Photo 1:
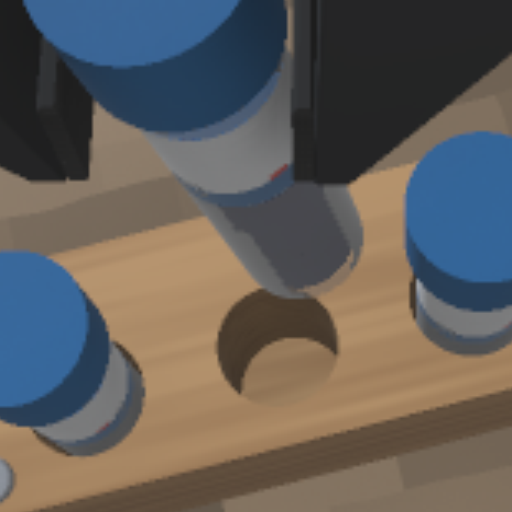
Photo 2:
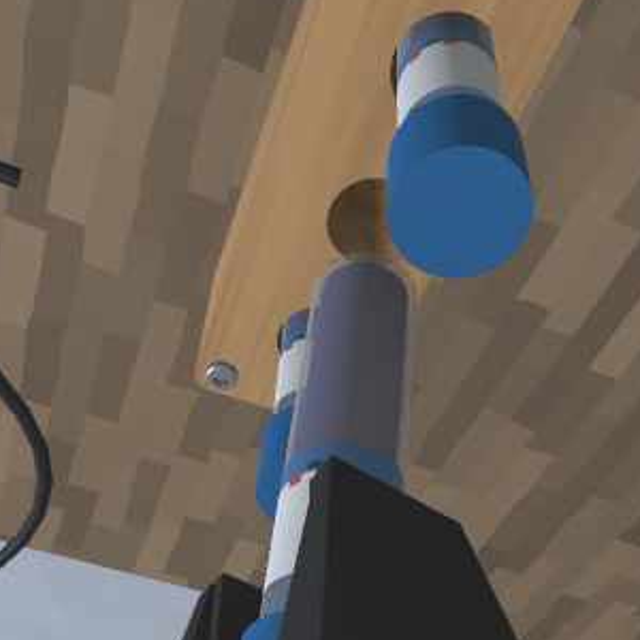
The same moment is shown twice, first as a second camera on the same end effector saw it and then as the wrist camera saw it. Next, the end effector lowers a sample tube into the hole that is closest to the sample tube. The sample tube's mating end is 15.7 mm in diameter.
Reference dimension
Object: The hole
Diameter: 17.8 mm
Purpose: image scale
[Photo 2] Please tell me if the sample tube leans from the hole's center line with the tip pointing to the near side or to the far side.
Near side
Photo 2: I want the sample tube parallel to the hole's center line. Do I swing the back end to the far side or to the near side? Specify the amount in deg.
Near side, 4°
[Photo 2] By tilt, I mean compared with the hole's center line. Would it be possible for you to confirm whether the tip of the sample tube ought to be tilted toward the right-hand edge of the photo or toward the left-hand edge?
It ought to be tilted toward the left-hand edge.
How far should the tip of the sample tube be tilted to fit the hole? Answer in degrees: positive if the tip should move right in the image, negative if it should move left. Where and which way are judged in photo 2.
-4°
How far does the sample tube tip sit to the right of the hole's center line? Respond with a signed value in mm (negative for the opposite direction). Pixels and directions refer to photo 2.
-1.5
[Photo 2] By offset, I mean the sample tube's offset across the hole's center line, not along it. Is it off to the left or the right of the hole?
left
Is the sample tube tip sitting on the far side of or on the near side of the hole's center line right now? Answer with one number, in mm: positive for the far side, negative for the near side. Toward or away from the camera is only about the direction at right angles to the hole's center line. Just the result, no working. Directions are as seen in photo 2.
-8.3
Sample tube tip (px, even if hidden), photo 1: (302, 240)
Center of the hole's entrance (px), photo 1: (277, 345)
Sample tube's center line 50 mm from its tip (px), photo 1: (214, 89)
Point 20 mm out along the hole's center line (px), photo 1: (264, 312)
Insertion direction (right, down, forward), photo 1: [0.08, 0.38, 0.92]
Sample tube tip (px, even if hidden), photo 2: (365, 291)
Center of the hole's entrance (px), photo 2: (375, 224)
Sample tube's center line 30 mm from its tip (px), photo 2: (348, 436)
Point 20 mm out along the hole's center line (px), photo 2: (374, 288)
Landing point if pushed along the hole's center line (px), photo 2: (367, 181)
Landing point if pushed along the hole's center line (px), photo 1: (317, 303)
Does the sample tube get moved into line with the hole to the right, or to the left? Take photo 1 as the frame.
left
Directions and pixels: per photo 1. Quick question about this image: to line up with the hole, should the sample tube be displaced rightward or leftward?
It should be displaced leftward.
